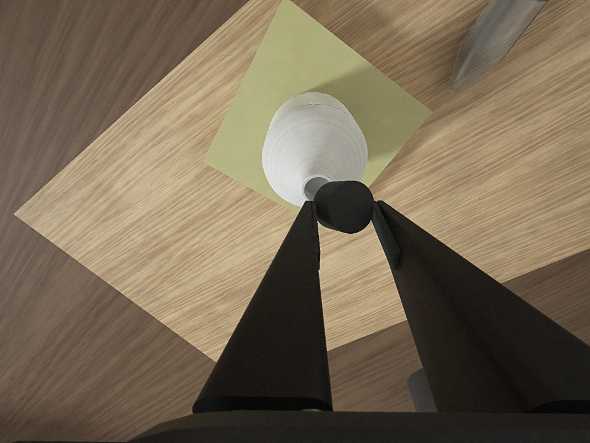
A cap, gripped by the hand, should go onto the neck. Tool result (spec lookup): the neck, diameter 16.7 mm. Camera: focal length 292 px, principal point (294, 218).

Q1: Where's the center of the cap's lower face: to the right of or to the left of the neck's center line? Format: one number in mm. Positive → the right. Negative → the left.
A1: 6
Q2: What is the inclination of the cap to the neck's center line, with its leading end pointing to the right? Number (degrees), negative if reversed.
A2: -26
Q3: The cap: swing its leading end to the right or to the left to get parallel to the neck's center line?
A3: right
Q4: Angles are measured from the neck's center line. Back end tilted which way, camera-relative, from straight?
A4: Toward the camera.
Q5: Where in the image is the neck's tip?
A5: (318, 190)
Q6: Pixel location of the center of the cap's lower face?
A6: (334, 205)
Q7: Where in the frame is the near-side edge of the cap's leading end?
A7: (326, 182)
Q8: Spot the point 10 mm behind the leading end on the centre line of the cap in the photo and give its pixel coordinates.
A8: (345, 206)
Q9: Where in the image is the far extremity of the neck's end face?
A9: (320, 204)
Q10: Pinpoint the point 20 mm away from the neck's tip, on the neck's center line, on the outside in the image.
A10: (320, 210)
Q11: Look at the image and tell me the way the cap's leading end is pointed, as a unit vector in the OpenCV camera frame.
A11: [-0.36, -0.09, 0.93]
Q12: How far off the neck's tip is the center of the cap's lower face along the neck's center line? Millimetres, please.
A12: 15 mm
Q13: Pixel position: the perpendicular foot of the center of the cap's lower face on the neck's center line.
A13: (320, 205)
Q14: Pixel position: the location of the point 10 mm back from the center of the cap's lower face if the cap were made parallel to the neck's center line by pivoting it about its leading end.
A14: (336, 217)
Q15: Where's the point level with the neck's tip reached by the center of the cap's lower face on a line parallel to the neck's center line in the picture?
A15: (331, 190)
